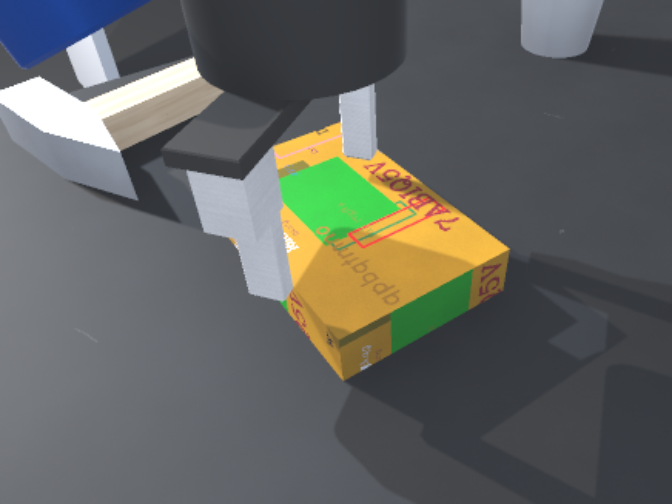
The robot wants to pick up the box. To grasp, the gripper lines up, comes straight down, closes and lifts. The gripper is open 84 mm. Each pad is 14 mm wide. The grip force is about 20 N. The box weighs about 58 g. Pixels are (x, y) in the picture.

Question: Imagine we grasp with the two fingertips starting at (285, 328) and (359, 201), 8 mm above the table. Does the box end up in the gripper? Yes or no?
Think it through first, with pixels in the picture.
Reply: Way in: a finger hits the box at (351, 168).
Answer: No
